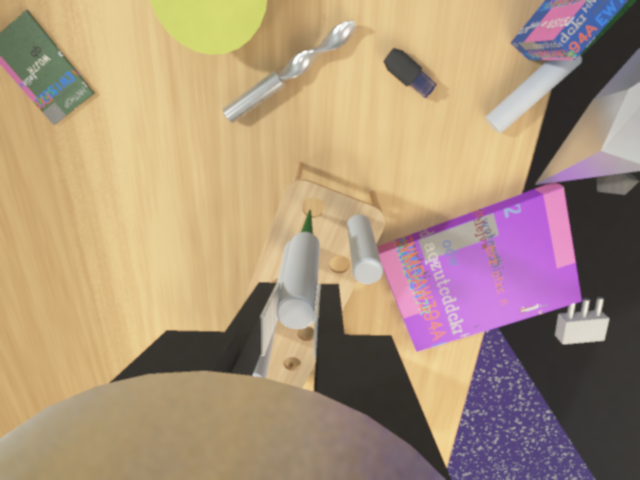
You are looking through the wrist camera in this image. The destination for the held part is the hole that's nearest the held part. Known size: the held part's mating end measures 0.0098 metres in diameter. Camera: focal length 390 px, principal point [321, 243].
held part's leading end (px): [309, 211]
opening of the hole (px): [313, 207]
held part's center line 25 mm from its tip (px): [308, 225]
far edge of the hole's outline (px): [312, 218]
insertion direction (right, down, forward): [0.01, -0.43, 0.90]
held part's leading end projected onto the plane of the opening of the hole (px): [309, 210]

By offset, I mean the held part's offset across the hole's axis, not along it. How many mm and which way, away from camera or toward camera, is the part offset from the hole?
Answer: 2 mm away from the camera.

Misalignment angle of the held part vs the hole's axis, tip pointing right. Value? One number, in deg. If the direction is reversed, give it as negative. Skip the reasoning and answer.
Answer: +1
